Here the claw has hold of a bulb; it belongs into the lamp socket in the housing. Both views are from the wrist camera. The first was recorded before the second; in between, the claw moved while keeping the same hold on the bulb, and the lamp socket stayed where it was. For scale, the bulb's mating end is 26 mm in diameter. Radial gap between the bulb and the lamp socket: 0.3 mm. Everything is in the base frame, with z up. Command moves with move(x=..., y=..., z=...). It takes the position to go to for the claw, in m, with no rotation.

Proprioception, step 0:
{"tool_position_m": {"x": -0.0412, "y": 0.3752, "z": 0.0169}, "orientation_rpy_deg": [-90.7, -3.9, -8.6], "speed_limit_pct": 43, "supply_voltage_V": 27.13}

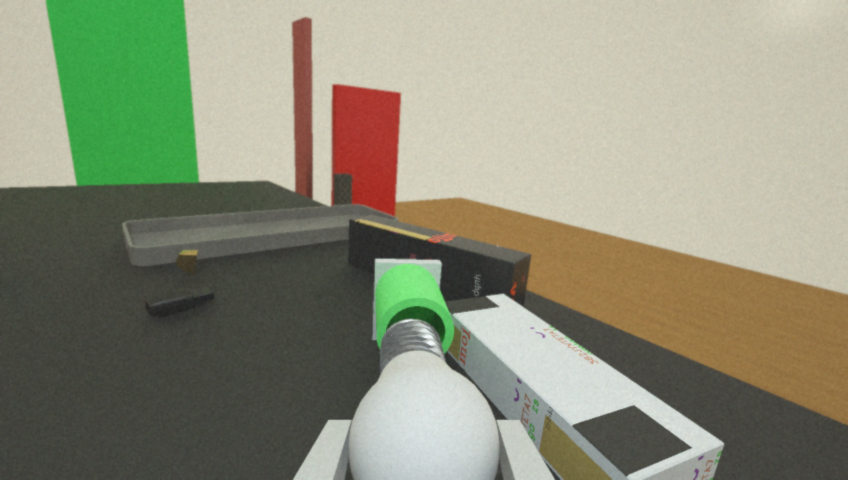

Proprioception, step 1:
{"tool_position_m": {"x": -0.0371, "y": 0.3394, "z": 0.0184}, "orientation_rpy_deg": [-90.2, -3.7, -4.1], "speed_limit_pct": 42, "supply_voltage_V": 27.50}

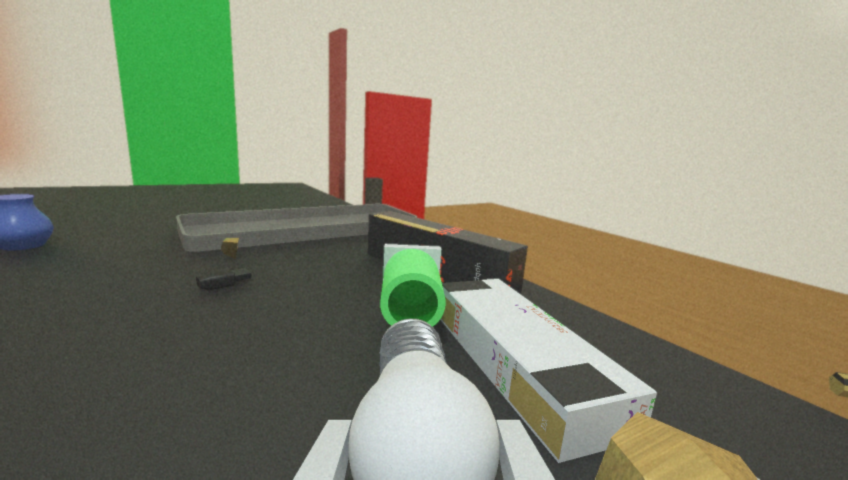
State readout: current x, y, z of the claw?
{"x": -0.0371, "y": 0.3394, "z": 0.0184}
